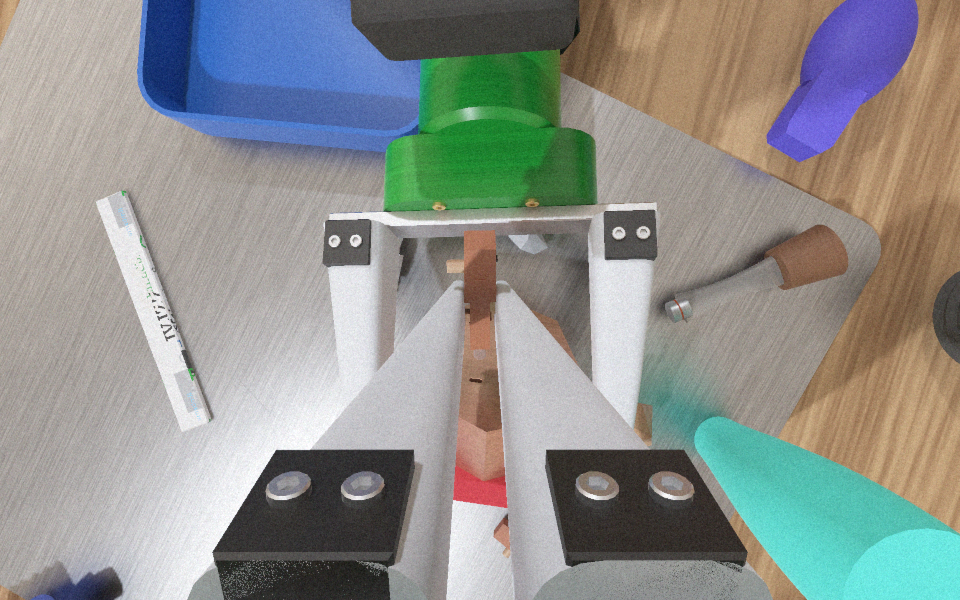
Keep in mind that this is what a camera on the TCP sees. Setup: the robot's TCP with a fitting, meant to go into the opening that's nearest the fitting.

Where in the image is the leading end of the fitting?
[479, 359]
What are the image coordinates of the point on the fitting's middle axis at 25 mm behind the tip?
[479, 322]
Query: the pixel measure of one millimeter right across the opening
2.7
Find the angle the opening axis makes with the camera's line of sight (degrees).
34
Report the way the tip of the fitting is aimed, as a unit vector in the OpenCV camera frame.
[0.00, 0.58, 0.82]
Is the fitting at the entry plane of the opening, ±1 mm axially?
no
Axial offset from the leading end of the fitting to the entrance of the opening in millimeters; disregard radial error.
8 mm
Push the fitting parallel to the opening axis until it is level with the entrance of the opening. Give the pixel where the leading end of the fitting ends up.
[479, 372]
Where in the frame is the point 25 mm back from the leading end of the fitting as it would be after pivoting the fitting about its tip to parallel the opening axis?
[481, 315]
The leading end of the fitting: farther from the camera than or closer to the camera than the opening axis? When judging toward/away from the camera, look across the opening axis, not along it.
farther
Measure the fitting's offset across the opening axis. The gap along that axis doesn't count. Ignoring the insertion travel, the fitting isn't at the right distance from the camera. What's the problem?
It's too far from the camera.
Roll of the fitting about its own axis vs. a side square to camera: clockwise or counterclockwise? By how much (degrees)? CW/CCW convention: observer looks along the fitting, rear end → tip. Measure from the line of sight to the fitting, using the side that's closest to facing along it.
2 deg counterclockwise
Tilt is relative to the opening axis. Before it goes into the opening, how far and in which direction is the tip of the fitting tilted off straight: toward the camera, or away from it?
7° away from the camera
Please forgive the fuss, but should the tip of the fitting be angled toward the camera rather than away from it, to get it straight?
Yes
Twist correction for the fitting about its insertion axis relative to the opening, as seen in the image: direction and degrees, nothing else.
clockwise 9°
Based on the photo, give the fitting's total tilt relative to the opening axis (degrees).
7
